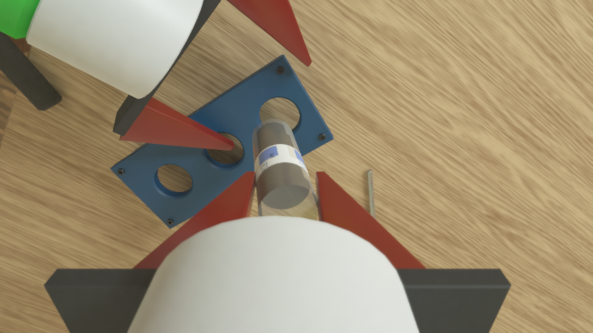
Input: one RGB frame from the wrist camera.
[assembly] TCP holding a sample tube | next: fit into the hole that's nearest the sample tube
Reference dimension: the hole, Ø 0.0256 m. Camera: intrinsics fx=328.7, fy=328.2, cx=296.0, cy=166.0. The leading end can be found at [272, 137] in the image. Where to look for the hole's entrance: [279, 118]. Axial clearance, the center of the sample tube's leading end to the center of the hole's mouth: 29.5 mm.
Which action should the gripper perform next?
Swing the sample tube's rear end 8 degrees to the left, pivoting on its leading end. Move the sample tube 2 mm to the right. Then push it straight in.
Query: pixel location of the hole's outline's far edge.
[276, 137]
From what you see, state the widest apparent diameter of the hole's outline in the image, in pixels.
42
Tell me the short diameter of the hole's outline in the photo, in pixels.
39
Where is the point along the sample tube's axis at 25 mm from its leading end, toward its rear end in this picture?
[277, 157]
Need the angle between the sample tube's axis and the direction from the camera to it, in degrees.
23
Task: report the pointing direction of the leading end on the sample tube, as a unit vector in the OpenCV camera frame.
[-0.15, -0.46, 0.88]
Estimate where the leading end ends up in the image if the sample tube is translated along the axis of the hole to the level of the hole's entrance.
[275, 119]
